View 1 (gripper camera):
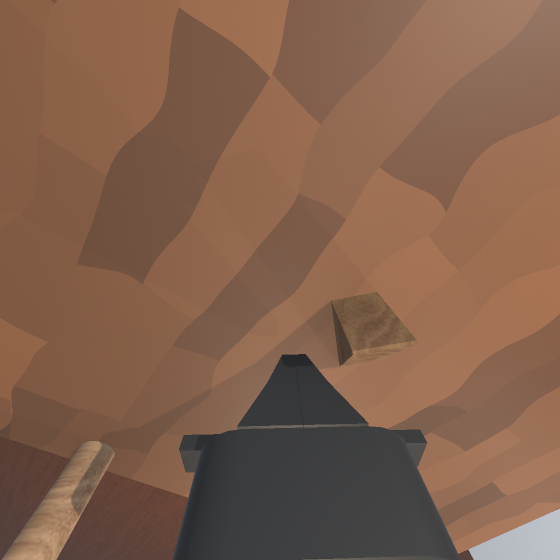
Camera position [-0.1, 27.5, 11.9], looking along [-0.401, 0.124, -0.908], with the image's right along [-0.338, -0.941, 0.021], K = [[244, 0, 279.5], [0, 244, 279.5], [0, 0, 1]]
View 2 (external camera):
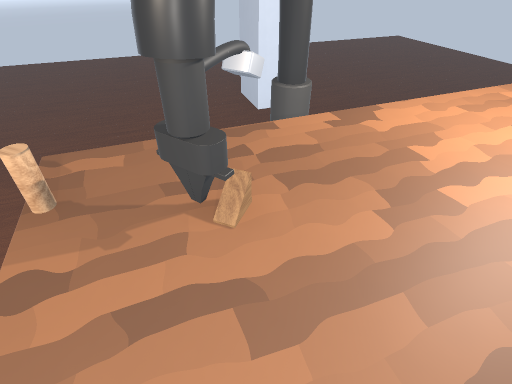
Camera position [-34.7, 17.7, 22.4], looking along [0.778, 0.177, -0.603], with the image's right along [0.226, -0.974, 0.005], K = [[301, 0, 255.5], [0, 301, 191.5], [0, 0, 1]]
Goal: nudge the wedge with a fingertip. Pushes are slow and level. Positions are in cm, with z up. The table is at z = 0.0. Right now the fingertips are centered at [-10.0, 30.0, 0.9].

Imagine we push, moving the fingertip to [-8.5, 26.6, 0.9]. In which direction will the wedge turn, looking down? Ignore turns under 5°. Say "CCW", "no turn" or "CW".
CW

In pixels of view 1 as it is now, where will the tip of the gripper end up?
[344, 322]

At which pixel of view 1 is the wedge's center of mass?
[364, 336]

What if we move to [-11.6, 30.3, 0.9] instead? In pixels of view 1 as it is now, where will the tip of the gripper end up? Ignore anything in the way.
[296, 379]

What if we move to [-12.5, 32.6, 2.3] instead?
[266, 417]

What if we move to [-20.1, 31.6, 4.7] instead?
[324, 528]

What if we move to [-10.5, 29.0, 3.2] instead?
[317, 392]
